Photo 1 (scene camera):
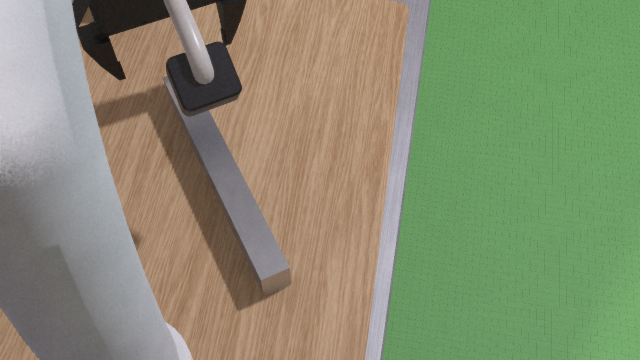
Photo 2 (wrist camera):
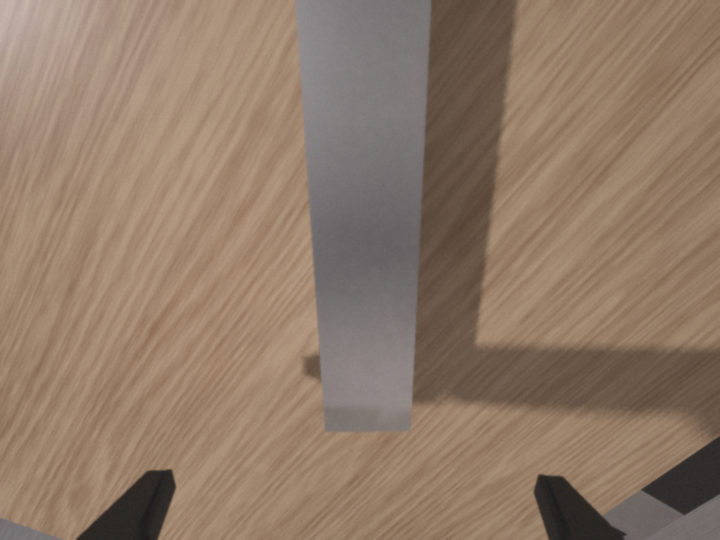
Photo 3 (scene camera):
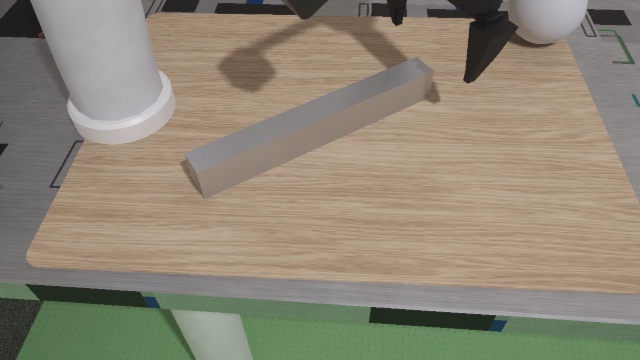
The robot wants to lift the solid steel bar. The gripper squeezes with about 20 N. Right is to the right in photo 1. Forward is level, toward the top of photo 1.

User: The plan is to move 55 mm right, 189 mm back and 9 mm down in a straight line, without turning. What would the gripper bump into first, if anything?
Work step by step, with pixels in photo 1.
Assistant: Path of the gripper's tip: (175, 59) to (221, 253)
Height above the table: 46 mm to 38 mm
Nothing is in the way.
Answer: Nothing
